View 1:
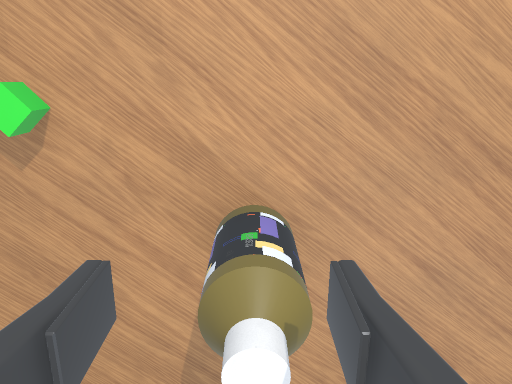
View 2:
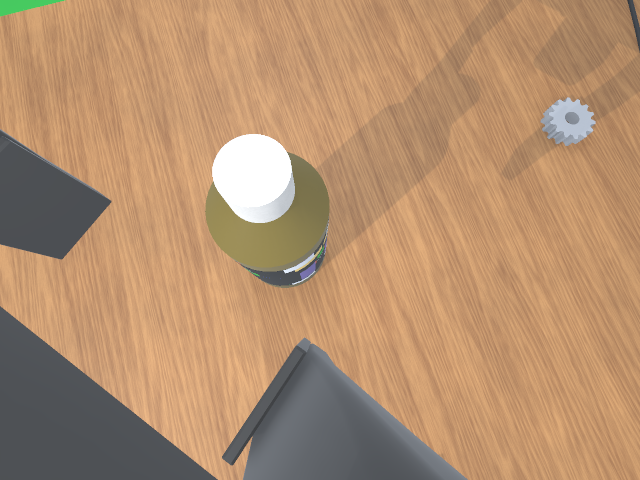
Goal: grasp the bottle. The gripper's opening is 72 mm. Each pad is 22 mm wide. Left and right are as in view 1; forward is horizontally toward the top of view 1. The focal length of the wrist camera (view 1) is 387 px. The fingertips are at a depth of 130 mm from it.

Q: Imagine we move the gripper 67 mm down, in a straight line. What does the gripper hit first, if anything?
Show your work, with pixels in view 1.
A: Path of the gripper's tip: (221, 289) to (231, 219)
Height above the table: 145 mm to 78 mm
Nothing is in the way.
Answer: Nothing
